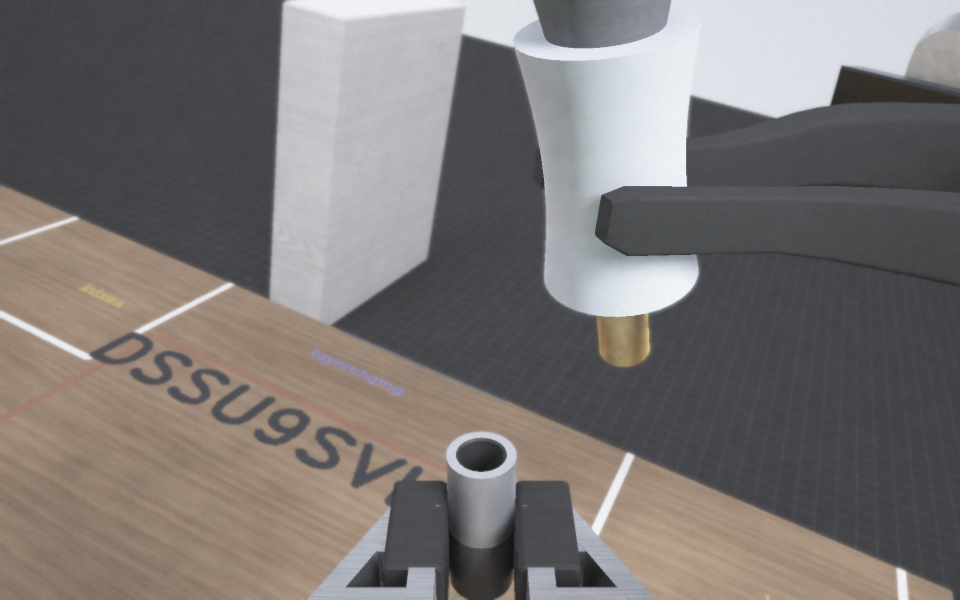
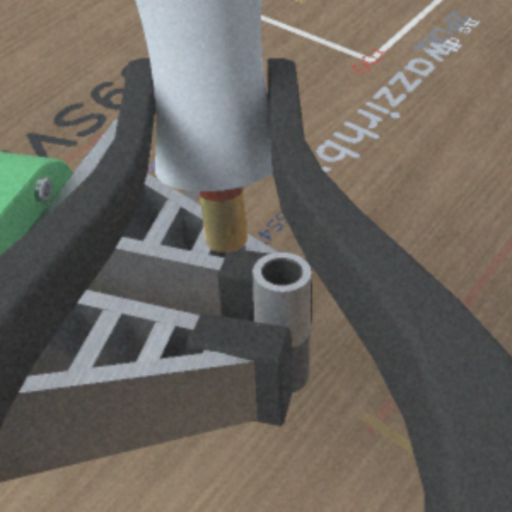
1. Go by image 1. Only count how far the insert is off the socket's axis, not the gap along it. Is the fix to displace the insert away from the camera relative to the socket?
Yes
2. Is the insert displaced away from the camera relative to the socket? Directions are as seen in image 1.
No
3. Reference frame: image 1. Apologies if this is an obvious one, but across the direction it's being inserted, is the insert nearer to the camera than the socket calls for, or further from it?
nearer
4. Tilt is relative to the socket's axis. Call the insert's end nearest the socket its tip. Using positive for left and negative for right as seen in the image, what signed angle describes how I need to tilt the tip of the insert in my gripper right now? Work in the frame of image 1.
8°
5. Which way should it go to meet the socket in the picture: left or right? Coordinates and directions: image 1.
Left
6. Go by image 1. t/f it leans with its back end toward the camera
true
